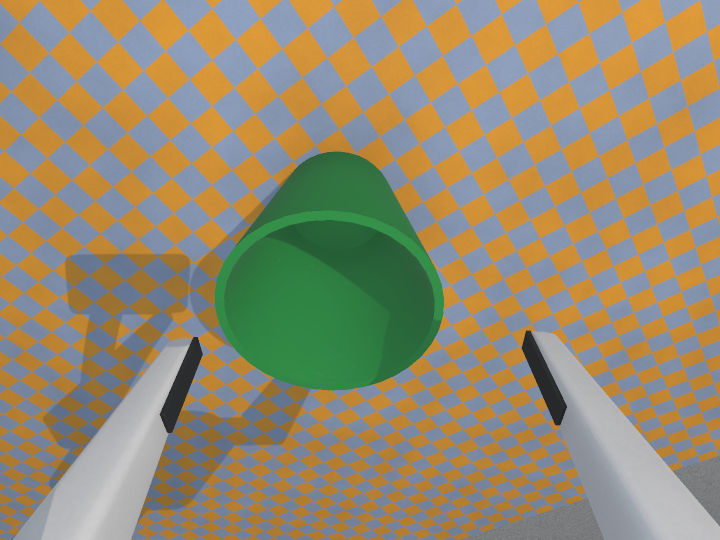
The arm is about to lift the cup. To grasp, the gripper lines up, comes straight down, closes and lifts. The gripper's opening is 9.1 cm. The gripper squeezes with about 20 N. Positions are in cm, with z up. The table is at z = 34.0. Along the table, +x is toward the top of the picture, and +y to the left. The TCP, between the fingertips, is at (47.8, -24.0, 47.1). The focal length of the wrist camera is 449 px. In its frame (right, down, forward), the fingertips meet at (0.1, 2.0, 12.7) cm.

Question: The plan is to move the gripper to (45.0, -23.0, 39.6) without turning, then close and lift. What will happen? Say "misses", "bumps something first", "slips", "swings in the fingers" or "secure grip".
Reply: secure grip

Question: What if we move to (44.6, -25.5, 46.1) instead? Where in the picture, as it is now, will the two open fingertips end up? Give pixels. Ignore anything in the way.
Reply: (270, 391) and (537, 386)

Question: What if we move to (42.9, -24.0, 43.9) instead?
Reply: (247, 378) and (473, 374)

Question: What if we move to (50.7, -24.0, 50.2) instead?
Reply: (124, 342) and (604, 333)

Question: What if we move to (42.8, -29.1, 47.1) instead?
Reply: (377, 450) and (641, 445)

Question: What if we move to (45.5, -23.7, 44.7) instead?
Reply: (223, 345) and (480, 340)

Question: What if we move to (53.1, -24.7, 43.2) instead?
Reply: (228, 115) and (542, 109)

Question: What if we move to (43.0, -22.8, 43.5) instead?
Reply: (219, 370) and (441, 366)

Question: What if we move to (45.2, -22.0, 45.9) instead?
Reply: (167, 377) and (436, 372)
